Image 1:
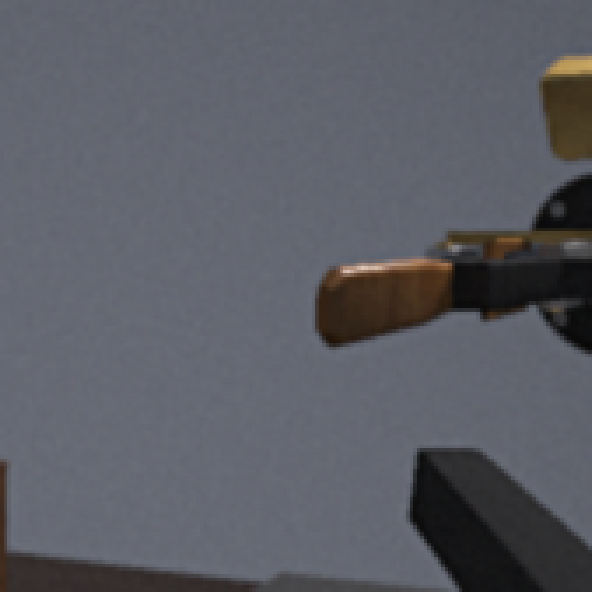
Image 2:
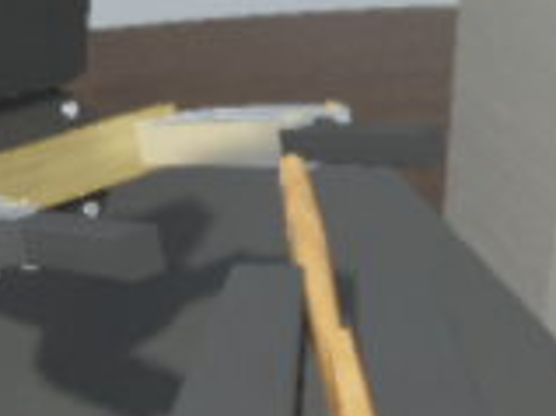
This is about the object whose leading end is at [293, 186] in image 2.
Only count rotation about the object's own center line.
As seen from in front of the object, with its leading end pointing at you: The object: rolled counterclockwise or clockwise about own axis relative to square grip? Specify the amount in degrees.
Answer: clockwise, 5.2°

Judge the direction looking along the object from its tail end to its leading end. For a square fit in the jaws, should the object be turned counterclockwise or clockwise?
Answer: clockwise
